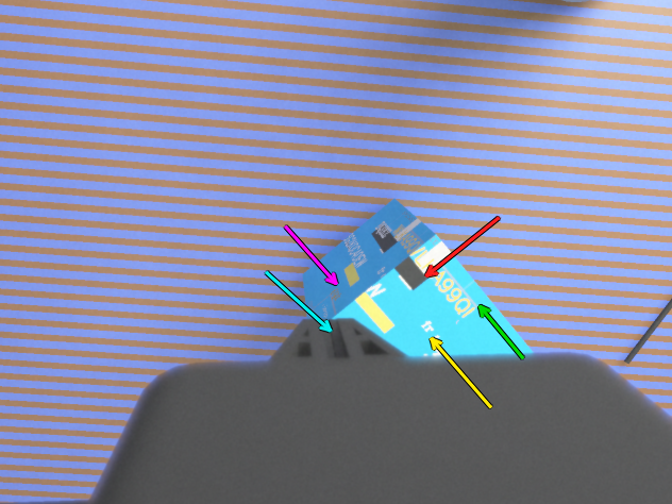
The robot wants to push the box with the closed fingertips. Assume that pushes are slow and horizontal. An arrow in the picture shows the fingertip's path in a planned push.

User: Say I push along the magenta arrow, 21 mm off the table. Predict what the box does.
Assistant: It slides, and turns counterclockwise by about 10° (seen from above).
